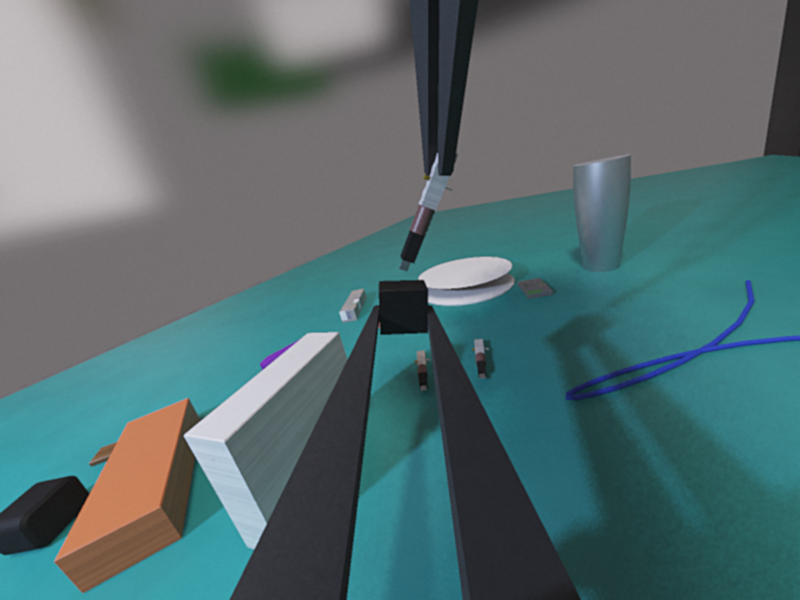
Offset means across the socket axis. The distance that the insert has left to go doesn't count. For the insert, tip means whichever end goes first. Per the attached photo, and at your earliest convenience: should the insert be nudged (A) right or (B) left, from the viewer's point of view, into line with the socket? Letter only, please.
B
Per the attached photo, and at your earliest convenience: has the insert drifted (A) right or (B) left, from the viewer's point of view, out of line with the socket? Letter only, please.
A
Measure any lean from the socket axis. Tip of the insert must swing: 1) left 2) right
2
